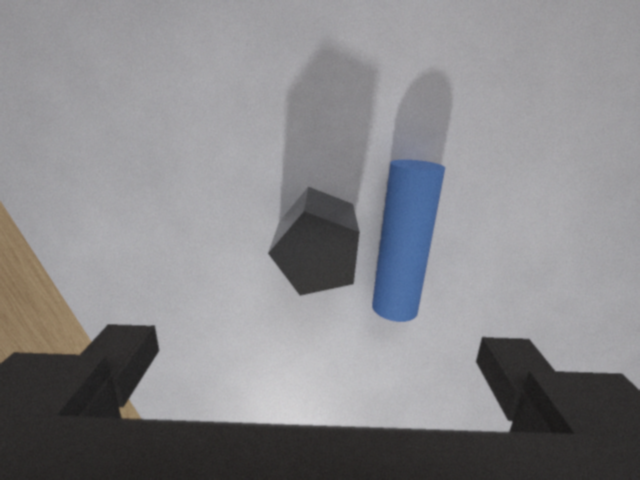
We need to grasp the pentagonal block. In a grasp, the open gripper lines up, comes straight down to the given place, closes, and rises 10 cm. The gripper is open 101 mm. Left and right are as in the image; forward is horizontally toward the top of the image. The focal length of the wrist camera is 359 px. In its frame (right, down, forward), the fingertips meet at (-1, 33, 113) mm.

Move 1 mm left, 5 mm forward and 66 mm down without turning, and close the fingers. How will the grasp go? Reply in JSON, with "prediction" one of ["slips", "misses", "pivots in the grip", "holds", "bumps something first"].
{"prediction": "holds"}

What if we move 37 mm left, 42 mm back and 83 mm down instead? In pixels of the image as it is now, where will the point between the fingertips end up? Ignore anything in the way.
(257, 306)

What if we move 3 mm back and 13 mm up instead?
(316, 381)
